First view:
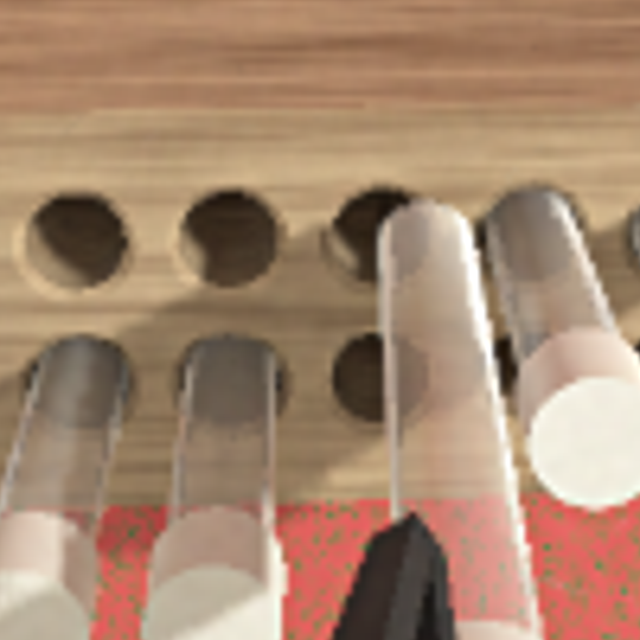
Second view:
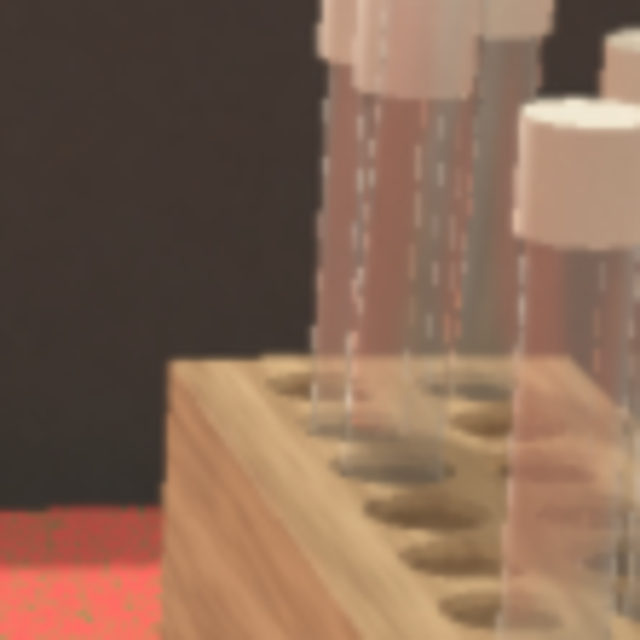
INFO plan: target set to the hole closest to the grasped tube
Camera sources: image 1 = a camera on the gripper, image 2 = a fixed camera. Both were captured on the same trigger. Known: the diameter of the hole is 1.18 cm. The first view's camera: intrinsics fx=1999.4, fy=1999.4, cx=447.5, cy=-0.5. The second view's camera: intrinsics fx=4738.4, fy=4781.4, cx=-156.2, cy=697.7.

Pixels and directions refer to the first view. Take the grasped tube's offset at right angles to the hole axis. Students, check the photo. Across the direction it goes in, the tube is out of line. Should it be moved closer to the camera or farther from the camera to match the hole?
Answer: Farther
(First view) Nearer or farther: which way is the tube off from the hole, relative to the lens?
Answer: Nearer
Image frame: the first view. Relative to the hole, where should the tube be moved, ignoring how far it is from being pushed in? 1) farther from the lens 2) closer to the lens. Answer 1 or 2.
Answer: 1
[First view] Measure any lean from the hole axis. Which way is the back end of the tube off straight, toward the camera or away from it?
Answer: Away from the camera, by 2°.
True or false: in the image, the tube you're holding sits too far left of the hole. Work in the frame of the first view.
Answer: False
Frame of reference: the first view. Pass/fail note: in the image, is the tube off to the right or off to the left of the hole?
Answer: Off to the right
